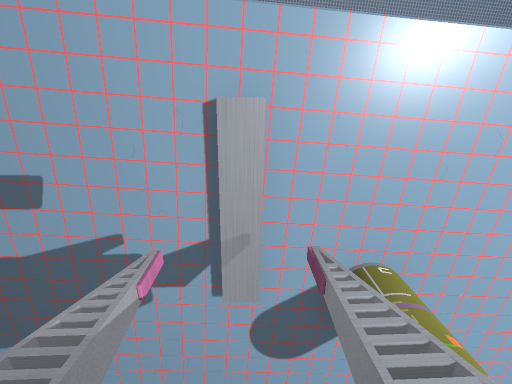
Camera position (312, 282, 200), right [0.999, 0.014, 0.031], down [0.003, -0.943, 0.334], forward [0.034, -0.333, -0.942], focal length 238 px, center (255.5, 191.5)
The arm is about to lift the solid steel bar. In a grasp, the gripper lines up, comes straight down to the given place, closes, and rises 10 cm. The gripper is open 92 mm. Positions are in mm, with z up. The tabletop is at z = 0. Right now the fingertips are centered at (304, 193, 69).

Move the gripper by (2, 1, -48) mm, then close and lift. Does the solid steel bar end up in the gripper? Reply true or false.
false

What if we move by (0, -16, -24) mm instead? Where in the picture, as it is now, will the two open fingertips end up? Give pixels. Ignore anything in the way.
(176, 256) and (297, 253)

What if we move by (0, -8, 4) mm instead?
(162, 271) and (307, 267)

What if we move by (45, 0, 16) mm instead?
(233, 272) and (389, 267)
